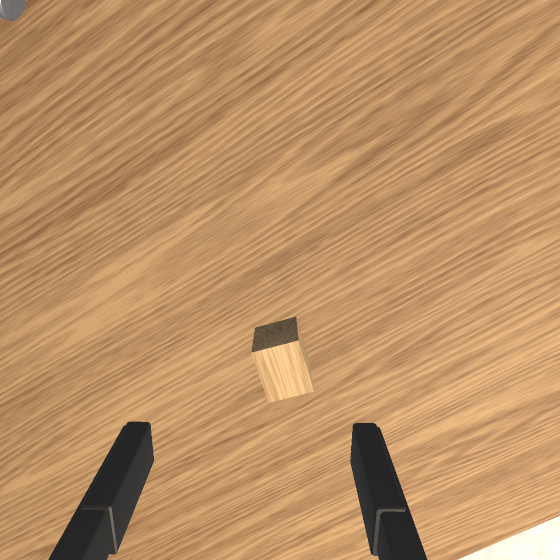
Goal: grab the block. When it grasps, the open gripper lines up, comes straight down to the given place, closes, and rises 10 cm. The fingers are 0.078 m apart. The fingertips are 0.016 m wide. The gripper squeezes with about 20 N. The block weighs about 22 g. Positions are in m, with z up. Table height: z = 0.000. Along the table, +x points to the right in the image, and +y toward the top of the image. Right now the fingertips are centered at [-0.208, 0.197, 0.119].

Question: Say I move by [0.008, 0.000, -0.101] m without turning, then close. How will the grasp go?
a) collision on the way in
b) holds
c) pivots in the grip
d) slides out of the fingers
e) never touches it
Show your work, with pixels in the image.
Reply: Open fingertips: [213, 334] and [338, 335]
Their height above the table: 0.018 m
Way in: clear.
The fingers overlap it by 0.018 m from their tips.
Width at the pads: 0.030 m
Once gripped, the pads press on it about 10° from head-on.
Weight: about 22 g
Center of mass: [282, 357], 0.015 m horizontally from the middle of where it's gripped
The pads can hold that.
Answer: b
